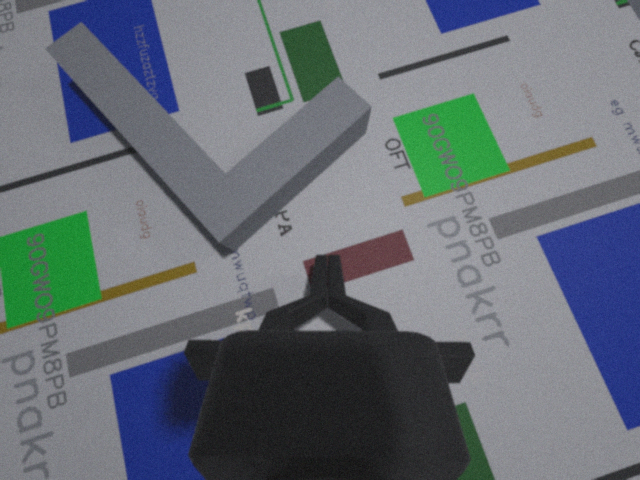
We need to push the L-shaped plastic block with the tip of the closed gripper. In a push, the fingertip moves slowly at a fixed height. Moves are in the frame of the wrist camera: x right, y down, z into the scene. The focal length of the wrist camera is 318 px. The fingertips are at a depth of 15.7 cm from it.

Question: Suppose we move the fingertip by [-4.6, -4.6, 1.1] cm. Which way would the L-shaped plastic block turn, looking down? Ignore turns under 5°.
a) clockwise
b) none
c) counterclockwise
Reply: b
